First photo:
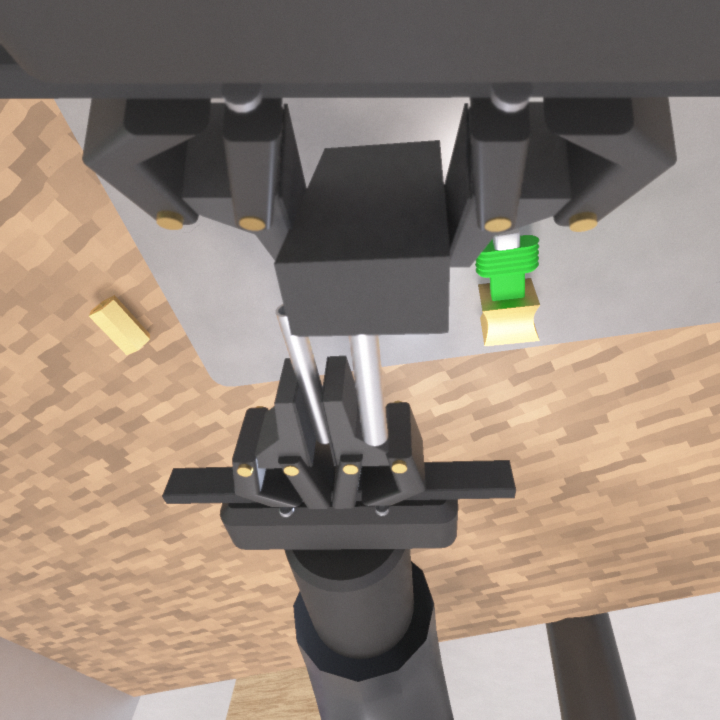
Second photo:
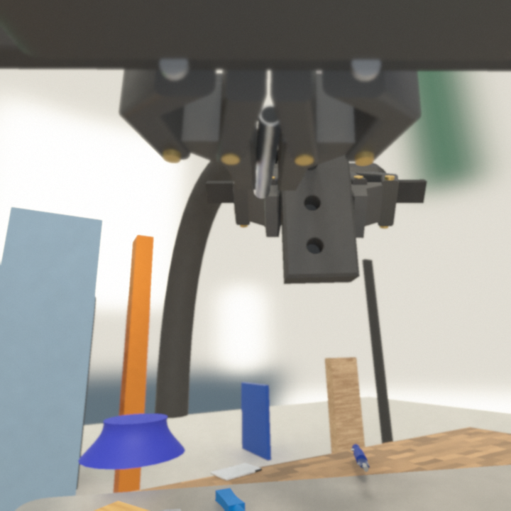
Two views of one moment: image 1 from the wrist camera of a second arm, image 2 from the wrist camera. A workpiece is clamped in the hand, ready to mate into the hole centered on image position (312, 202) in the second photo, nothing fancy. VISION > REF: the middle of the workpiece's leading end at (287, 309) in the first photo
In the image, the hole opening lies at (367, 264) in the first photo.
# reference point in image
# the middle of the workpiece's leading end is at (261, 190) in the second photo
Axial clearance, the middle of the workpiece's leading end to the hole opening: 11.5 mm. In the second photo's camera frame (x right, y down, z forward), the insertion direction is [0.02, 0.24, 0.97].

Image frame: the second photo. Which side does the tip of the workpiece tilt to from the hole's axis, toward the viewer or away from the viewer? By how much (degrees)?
Away, 0.5°

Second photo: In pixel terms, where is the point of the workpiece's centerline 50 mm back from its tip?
(270, 116)

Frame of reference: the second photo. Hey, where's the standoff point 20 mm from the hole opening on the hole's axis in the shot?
(319, 182)

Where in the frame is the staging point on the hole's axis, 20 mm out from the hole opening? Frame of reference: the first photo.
(374, 330)

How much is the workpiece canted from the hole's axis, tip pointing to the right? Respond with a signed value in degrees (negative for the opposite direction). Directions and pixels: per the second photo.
-3.1

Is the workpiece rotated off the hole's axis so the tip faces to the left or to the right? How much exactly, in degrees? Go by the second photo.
Left, 3.1°

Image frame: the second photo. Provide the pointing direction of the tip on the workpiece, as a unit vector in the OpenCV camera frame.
[-0.03, 0.22, 0.98]

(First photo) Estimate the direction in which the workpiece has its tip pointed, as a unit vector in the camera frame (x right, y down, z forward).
[-0.15, -0.74, -0.65]

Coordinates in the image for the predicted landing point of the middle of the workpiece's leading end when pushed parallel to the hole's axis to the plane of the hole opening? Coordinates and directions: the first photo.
(278, 270)

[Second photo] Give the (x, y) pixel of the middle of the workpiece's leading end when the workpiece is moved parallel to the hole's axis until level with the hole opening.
(262, 201)

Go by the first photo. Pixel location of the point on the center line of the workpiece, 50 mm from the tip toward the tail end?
(325, 434)

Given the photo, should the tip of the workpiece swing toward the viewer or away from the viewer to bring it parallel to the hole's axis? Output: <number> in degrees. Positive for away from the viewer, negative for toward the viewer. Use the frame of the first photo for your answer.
0.4
